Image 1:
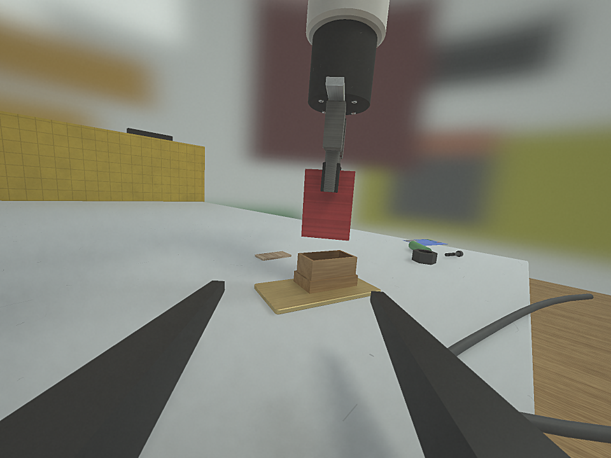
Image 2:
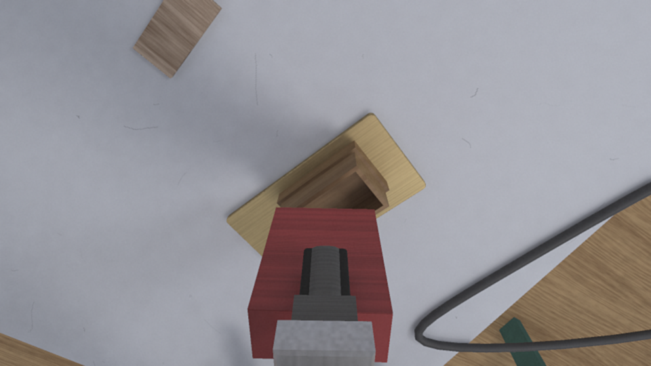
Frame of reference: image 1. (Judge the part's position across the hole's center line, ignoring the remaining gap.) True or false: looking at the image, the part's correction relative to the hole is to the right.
True
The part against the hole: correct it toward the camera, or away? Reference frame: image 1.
toward the camera
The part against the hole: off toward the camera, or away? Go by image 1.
away
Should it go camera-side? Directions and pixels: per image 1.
Yes.
